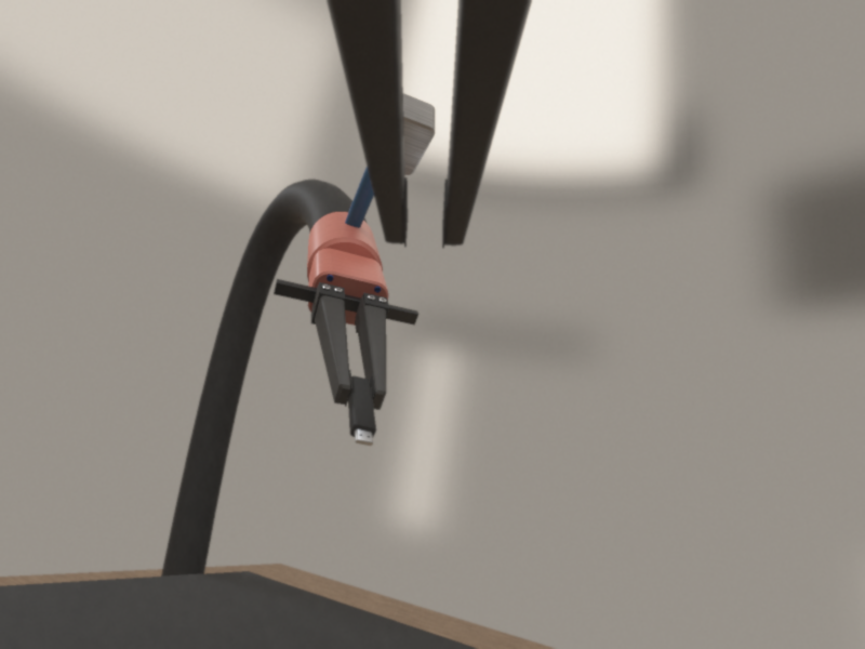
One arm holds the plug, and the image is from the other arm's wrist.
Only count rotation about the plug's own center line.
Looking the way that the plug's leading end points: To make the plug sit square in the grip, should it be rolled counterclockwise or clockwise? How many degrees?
4.2 deg clockwise
